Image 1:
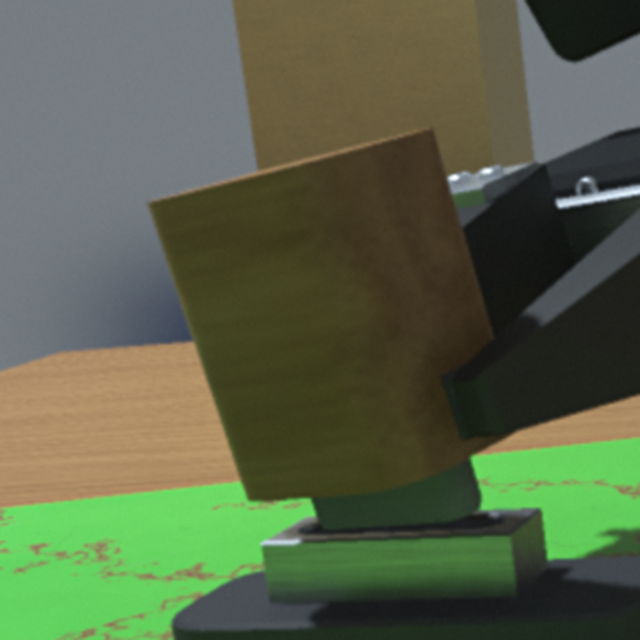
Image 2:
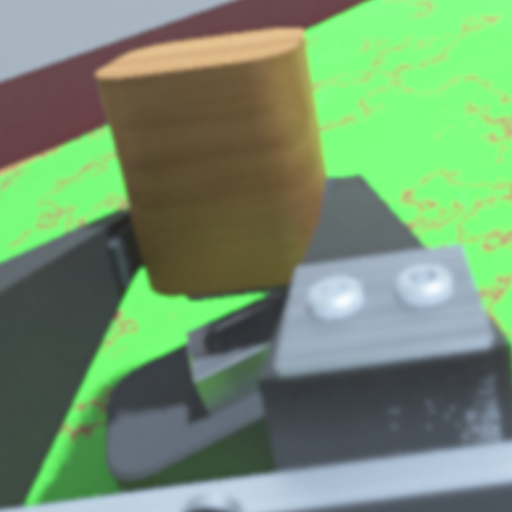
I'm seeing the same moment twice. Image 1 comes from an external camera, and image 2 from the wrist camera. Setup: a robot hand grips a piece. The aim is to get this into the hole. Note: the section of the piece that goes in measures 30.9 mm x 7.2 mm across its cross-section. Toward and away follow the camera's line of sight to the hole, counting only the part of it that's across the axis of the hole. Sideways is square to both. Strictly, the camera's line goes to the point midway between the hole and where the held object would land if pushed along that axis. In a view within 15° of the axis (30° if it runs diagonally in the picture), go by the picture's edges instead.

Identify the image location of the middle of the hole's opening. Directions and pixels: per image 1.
(402, 524)
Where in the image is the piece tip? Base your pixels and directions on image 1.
(400, 517)
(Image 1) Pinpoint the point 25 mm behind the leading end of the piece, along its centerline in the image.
(349, 352)
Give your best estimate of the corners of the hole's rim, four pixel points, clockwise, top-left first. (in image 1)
(294, 534), (317, 520), (510, 513), (492, 527)
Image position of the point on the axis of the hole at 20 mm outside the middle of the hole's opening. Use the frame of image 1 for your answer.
(384, 393)
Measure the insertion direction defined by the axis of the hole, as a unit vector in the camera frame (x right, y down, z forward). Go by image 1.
[0.09, 0.97, 0.23]
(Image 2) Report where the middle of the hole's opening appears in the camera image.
(280, 310)
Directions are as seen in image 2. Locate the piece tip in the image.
(253, 286)
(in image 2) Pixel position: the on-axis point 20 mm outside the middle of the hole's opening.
(250, 231)
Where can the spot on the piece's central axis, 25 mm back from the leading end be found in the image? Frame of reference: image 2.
(232, 178)
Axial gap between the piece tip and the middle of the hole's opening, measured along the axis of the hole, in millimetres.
2.9 mm
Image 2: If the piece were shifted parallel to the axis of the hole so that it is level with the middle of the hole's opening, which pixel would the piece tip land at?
(258, 296)
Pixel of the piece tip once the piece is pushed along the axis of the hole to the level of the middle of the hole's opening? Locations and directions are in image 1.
(403, 536)
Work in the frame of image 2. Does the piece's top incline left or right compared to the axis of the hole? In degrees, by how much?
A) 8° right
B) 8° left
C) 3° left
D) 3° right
A
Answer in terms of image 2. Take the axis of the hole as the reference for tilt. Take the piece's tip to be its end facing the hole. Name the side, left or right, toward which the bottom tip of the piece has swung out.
left
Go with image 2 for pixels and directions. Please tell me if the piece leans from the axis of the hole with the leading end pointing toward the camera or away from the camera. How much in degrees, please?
toward, 4°
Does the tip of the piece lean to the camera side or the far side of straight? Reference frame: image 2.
It leans to the camera side, by 4°.
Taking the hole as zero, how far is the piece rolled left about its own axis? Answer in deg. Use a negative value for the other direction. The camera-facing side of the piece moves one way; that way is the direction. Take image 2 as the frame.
21
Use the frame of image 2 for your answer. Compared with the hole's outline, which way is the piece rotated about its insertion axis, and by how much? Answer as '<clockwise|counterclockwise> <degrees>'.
clockwise 21
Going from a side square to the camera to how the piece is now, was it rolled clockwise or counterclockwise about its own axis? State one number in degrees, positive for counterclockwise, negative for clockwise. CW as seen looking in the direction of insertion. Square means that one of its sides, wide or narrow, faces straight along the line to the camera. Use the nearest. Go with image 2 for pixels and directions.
-15
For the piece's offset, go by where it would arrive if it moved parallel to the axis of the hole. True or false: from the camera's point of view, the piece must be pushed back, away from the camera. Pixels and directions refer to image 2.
False
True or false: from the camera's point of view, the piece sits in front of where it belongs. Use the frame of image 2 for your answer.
False
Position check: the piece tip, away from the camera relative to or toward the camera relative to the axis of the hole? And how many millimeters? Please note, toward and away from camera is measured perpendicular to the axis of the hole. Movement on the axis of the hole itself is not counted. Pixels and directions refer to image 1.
toward, 8.3 mm
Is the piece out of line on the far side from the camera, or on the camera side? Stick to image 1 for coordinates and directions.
On the camera side, 8.3 mm.
